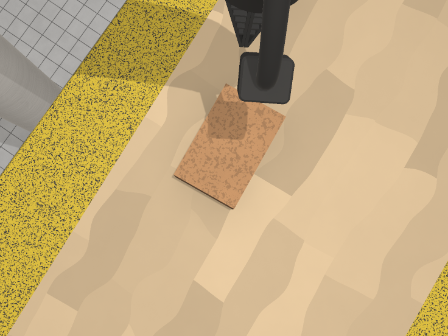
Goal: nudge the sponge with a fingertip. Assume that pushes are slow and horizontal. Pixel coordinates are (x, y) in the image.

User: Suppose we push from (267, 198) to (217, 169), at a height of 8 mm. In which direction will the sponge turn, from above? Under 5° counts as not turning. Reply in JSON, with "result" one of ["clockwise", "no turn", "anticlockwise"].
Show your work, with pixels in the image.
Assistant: In the image, it goes mostly left.
The center of mass is at (229, 147).
The push's line passes below the center of mass.
Pushing left, below the center of mass, turns it clockwise.
Answer: {"result": "clockwise"}
